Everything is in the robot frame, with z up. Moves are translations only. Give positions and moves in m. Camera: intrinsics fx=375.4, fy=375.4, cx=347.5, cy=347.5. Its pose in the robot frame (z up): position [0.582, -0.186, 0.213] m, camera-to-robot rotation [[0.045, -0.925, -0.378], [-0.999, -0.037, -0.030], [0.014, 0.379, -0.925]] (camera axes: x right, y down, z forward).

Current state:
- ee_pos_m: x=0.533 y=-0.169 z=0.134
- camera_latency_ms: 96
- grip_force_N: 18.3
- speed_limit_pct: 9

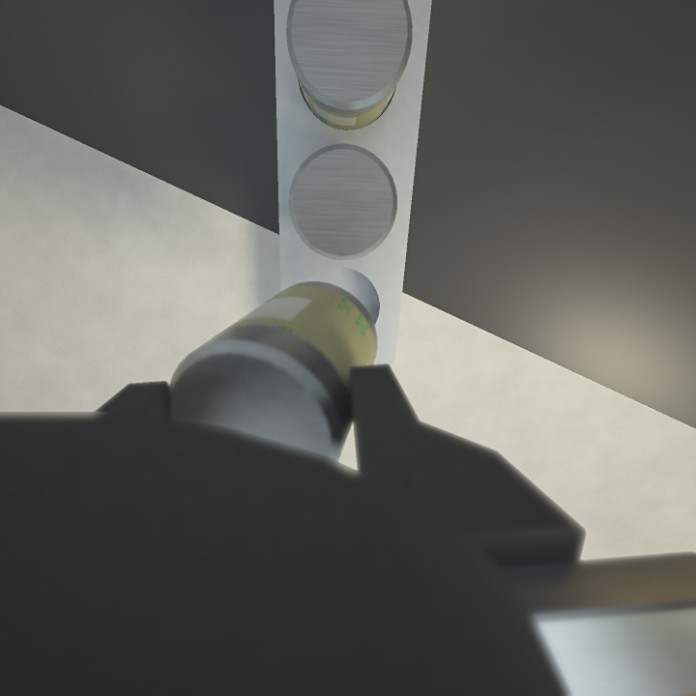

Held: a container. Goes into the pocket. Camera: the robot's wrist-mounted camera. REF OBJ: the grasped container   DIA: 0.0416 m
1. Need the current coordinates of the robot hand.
x=0.533 y=-0.169 z=0.134
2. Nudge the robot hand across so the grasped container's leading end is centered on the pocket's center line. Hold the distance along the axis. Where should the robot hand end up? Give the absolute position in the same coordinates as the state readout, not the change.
x=0.525 y=-0.175 z=0.134
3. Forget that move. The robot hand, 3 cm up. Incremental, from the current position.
x=0.000 y=0.000 z=0.030
